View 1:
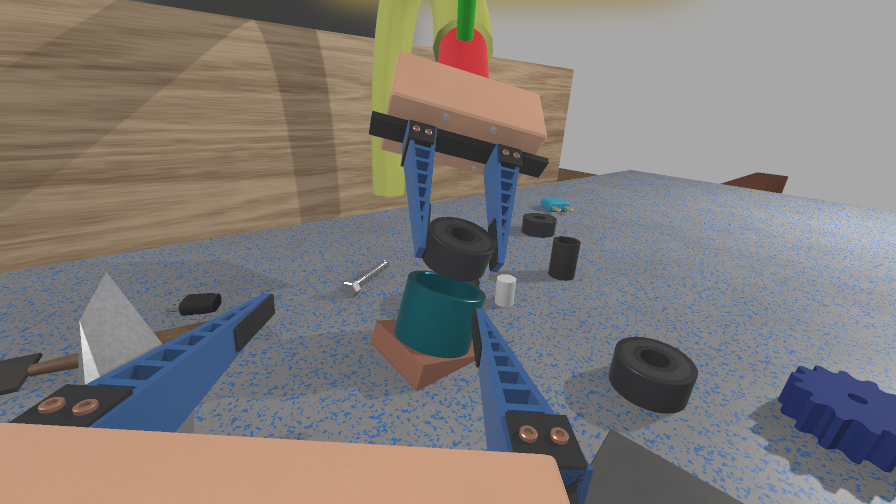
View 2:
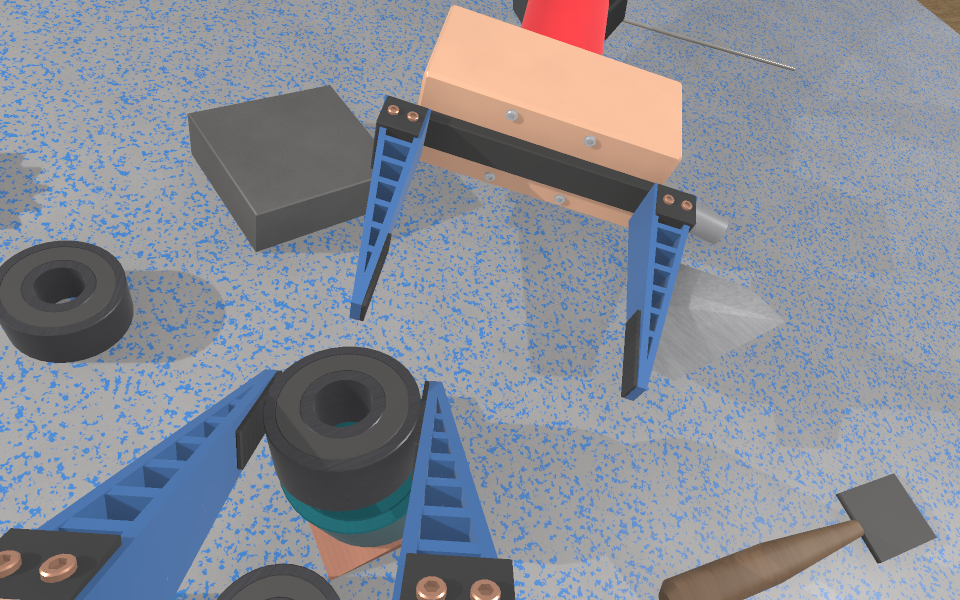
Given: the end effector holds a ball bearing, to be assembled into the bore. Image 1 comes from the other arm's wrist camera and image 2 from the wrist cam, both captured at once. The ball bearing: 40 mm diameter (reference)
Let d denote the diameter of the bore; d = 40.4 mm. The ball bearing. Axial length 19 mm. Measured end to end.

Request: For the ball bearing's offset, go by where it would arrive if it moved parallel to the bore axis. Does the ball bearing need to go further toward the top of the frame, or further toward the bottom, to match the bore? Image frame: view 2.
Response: Further toward the top
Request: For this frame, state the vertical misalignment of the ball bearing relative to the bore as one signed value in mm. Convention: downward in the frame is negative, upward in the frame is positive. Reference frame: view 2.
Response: -2.5 mm
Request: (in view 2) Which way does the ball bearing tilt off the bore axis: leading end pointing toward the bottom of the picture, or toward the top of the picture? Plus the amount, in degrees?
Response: down, 20 degrees
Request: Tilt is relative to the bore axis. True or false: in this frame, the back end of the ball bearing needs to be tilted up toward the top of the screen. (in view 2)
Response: False
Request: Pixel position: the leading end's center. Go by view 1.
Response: (453, 260)
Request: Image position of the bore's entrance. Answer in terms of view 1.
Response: (447, 284)
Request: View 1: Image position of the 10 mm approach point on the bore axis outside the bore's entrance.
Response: (451, 269)
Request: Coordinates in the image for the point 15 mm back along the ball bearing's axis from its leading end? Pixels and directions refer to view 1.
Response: (460, 239)
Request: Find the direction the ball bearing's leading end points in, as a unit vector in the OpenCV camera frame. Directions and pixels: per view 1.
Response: [-0.28, 0.81, 0.51]
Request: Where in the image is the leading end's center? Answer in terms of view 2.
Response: (347, 444)
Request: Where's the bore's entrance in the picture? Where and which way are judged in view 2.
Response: (358, 448)
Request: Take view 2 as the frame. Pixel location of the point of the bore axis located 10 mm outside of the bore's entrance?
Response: (352, 439)
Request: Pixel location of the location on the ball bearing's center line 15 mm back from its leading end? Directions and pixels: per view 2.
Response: (344, 411)
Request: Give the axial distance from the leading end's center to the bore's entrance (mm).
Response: 14.8 mm
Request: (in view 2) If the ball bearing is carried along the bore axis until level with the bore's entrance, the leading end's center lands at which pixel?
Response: (356, 456)
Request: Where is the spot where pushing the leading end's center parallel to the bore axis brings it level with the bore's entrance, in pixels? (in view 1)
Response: (446, 283)
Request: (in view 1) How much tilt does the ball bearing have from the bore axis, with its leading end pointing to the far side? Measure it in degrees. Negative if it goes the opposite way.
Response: 20
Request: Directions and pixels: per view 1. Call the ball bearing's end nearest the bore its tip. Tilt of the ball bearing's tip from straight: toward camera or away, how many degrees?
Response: Away, 20°
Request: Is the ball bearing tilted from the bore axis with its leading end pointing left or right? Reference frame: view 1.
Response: left
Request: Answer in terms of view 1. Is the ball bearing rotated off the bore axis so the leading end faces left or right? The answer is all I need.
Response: left
